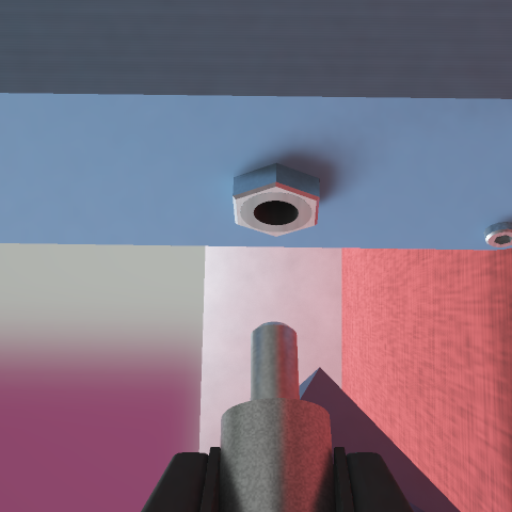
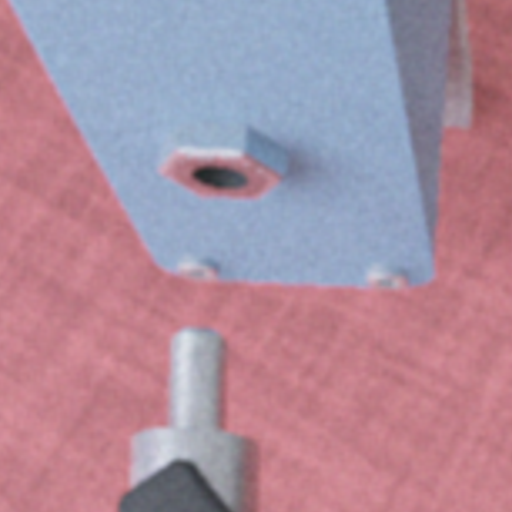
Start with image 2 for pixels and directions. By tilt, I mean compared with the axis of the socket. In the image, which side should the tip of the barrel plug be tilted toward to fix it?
Right

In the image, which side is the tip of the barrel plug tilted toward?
Left
